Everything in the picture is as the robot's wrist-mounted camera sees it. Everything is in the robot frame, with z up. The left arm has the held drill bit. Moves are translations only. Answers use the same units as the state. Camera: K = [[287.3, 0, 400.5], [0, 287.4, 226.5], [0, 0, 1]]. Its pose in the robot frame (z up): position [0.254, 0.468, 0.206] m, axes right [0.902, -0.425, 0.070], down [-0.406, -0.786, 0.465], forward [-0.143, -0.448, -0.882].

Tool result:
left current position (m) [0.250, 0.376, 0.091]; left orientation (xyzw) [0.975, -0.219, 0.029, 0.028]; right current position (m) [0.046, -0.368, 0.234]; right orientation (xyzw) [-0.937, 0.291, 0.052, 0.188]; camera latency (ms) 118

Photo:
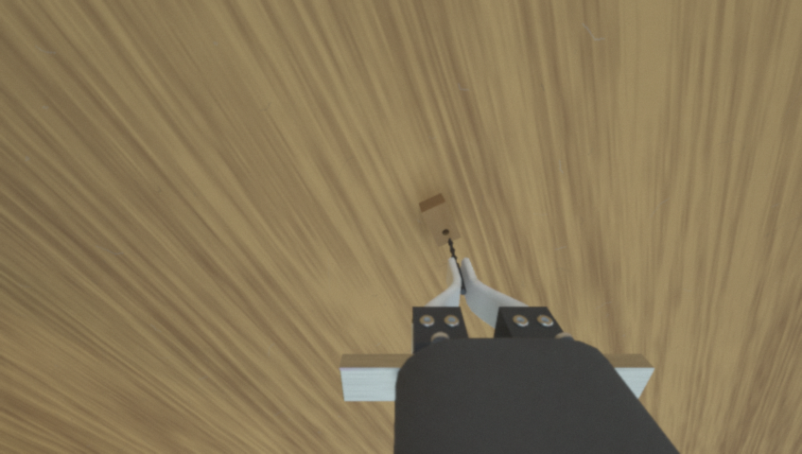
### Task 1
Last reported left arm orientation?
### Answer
[0.975, -0.219, 0.029, 0.028]

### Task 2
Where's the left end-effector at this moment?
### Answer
[0.250, 0.376, 0.091]

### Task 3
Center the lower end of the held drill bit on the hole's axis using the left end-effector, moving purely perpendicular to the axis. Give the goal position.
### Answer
[0.250, 0.382, 0.091]

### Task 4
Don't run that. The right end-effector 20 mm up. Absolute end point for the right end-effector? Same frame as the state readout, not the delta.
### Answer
[0.046, -0.368, 0.254]
